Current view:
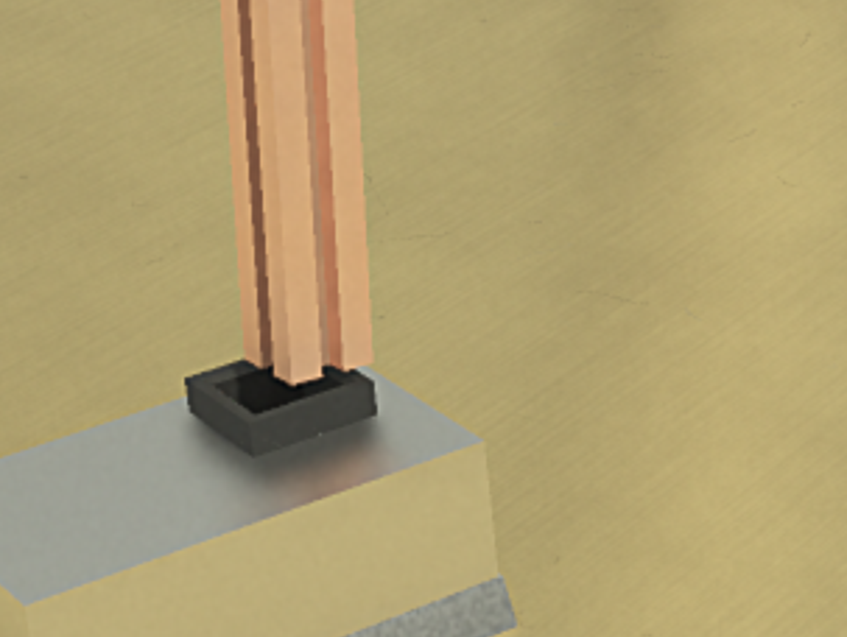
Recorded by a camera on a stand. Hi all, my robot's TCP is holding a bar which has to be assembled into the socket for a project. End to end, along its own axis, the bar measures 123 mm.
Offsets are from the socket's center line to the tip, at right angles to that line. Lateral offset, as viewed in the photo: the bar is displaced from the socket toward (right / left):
Right
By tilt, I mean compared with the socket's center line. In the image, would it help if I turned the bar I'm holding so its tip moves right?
Yes
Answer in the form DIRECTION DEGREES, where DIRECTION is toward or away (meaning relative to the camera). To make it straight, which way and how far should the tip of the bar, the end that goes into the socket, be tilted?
away 4.0
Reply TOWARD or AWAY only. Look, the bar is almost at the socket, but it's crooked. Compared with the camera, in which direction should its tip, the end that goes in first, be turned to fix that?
AWAY
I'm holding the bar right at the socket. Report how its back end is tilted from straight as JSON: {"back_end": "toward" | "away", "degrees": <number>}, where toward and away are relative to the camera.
{"back_end": "away", "degrees": 4.0}
